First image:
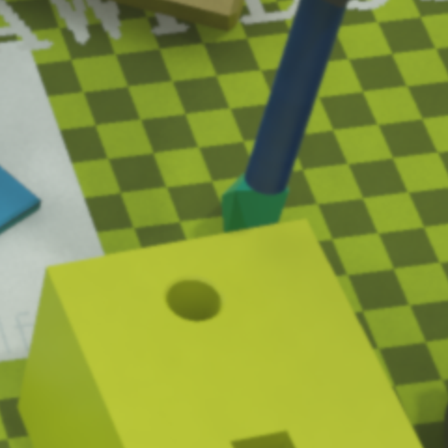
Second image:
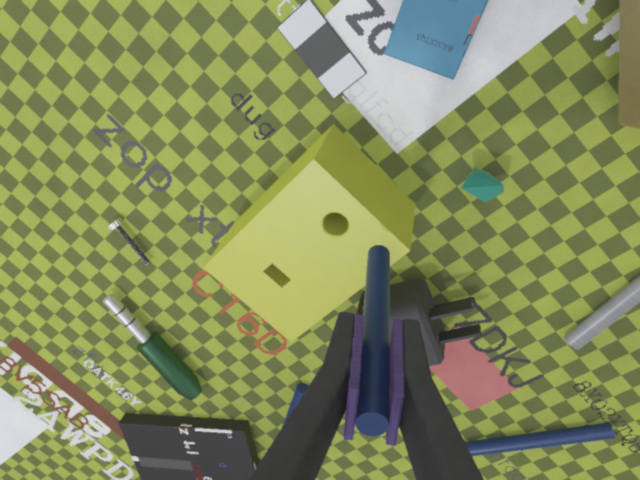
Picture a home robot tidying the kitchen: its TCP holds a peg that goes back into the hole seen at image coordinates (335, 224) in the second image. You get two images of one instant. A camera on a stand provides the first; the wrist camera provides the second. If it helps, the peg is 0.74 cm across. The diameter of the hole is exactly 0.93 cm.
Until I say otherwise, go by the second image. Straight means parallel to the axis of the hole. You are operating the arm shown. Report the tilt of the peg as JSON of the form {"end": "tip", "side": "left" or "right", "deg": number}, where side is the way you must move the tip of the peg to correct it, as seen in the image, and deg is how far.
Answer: {"end": "tip", "side": "right", "deg": 5}
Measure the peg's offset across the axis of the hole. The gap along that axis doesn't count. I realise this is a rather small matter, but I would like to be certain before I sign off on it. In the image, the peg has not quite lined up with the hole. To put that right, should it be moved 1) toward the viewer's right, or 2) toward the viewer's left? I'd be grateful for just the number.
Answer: 2
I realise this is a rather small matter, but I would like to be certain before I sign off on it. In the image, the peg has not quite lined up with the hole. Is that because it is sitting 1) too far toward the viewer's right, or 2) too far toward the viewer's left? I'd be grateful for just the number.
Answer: 1
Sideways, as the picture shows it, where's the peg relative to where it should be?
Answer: Too far right
